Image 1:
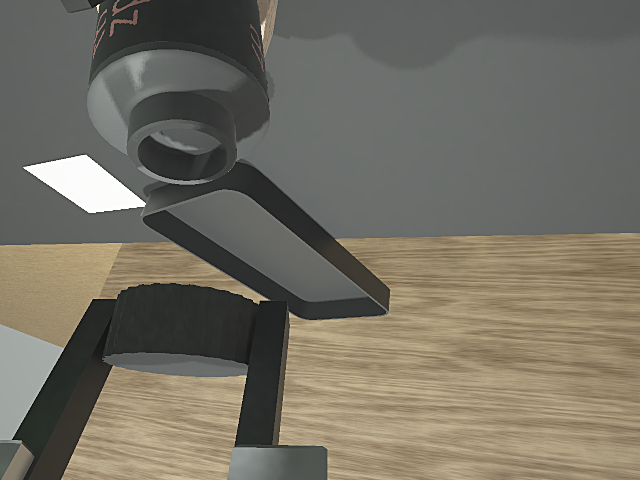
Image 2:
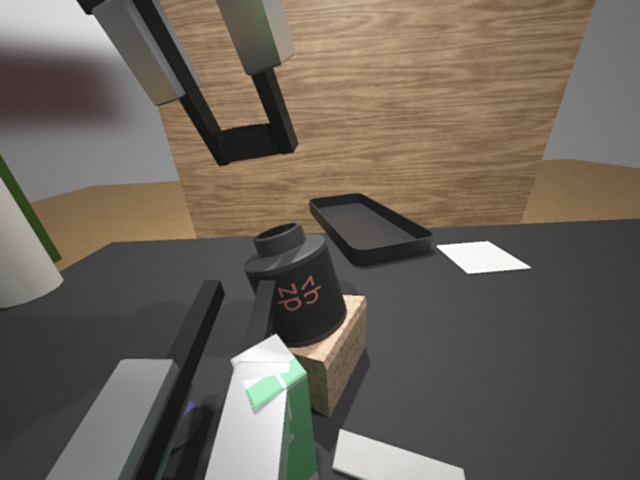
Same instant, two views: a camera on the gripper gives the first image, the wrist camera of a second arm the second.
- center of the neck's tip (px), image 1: (183, 156)
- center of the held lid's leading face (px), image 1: (192, 306)
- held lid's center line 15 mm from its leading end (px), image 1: (183, 363)
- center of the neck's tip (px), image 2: (276, 230)
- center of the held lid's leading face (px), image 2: (255, 158)
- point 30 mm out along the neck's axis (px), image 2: (259, 183)
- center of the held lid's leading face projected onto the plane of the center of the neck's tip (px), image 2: (281, 227)
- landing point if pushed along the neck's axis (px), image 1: (191, 169)
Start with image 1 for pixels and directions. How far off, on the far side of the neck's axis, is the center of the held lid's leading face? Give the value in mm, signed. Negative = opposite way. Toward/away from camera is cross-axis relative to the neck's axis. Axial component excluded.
7
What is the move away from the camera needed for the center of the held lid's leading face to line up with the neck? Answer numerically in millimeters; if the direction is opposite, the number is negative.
-7
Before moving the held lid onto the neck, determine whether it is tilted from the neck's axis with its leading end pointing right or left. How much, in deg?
right, 9 deg
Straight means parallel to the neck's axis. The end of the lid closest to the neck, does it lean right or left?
It leans right.
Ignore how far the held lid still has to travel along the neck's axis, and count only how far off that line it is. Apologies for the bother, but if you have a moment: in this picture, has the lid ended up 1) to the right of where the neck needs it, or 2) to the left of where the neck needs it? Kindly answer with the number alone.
1
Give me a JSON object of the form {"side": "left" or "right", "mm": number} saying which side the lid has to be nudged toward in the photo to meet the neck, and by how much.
{"side": "left", "mm": 2}
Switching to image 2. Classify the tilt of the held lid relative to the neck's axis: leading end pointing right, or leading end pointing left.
left
